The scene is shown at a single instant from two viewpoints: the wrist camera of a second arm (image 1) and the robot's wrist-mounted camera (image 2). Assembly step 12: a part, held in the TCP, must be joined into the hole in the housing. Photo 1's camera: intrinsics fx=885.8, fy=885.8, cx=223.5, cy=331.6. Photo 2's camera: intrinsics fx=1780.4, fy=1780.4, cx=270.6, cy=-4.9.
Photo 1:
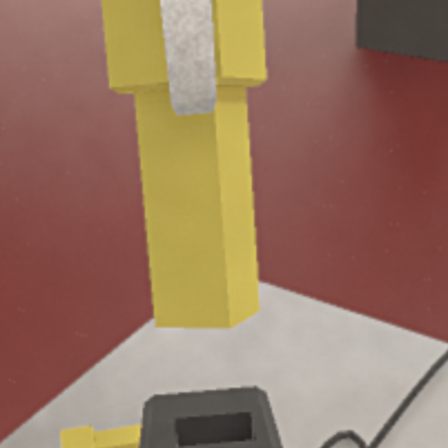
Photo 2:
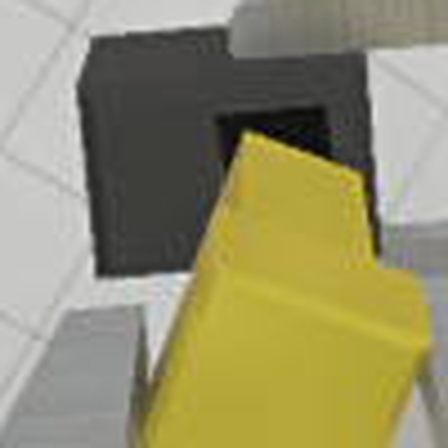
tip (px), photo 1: (208, 319)
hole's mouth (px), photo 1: (214, 428)
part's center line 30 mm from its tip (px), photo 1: (195, 143)
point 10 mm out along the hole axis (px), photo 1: (209, 375)
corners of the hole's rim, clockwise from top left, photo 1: (175, 418), (250, 411), (256, 439), (174, 447)
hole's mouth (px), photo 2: (276, 164)
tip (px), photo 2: (281, 207)
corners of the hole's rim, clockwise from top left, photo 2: (215, 114), (328, 104), (337, 214), (225, 223)
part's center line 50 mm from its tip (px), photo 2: (280, 380)
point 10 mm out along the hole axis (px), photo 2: (279, 187)
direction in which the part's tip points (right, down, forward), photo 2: [0.01, -0.18, 0.98]
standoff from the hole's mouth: 20.2 mm
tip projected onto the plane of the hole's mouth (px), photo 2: (275, 159)
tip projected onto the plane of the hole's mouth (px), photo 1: (218, 428)

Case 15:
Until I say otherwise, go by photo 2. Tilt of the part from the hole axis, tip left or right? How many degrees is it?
right, 2 degrees

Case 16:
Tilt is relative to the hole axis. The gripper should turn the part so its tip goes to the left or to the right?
So the tip goes to the left.

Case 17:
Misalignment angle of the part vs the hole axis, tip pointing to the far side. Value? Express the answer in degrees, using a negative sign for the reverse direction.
0

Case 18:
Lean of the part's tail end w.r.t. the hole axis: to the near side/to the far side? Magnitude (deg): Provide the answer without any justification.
0 degrees

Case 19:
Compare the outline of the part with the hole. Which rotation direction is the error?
Clockwise

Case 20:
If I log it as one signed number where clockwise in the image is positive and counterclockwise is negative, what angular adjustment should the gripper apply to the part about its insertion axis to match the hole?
-25°

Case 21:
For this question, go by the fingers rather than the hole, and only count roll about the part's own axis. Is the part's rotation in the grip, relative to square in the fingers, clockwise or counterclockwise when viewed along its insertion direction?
Clockwise

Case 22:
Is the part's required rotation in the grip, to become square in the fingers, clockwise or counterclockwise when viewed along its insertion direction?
Counterclockwise

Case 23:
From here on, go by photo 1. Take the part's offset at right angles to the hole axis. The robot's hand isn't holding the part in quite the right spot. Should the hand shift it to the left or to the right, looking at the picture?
It should shift it to the left.

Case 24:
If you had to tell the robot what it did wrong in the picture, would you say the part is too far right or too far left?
I'd say it's too far right.
